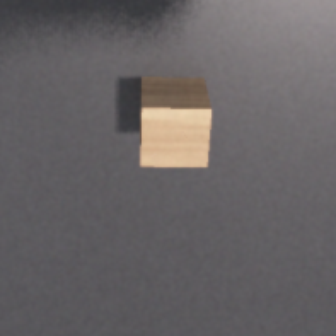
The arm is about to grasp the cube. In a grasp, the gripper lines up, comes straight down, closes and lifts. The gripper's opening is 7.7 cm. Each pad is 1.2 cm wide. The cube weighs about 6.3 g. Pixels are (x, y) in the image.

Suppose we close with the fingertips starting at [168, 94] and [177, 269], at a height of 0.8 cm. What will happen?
A finger hits the cube on the way in.
